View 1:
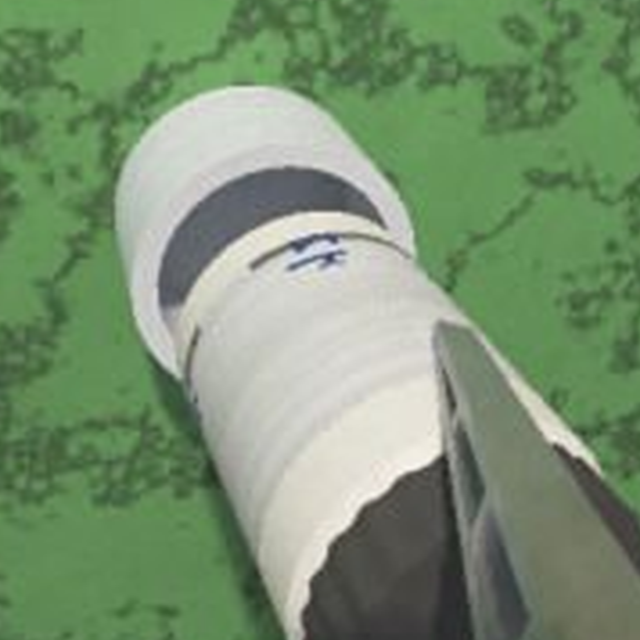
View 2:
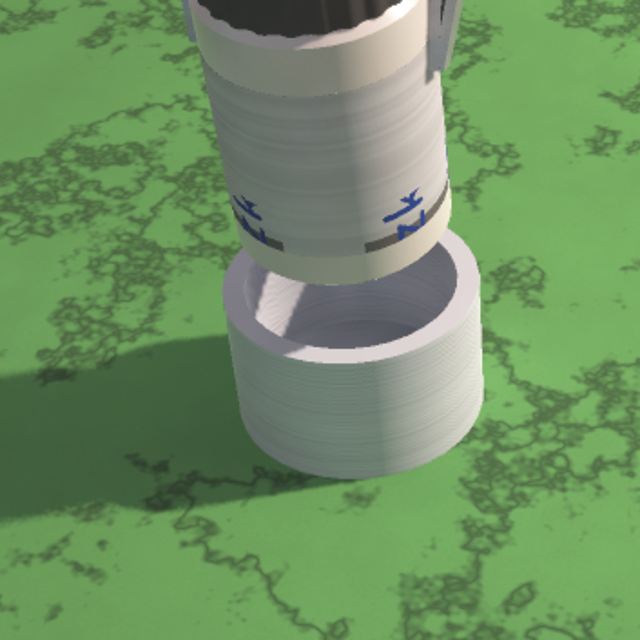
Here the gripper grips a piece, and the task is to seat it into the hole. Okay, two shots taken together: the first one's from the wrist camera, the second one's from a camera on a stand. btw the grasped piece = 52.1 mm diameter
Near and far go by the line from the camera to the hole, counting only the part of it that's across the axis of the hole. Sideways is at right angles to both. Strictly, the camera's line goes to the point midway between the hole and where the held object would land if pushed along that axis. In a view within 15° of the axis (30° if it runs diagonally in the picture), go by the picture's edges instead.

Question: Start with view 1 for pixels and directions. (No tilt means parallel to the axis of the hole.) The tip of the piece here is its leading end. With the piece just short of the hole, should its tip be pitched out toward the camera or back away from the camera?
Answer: Back away from the camera
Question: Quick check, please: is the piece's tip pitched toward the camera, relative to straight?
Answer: Yes
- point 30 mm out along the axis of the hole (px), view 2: [341, 180]
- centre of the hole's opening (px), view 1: [278, 277]
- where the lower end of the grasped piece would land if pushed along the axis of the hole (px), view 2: [350, 279]
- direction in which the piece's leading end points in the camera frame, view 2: [0.05, 0.67, 0.74]
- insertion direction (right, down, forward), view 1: [-0.27, -0.39, 0.88]
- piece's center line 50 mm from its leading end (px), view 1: [403, 487]
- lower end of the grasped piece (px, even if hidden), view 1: [298, 322]
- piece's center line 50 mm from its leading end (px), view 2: [319, 45]
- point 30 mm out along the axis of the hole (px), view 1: [315, 352]
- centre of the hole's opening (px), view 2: [350, 280]
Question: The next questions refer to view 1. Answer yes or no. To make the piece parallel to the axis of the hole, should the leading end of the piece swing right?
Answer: yes
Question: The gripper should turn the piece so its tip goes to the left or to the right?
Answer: So the tip goes to the right.
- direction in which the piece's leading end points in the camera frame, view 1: [-0.35, -0.40, 0.85]
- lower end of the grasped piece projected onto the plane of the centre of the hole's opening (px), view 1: [276, 278]
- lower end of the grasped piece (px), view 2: [344, 218]
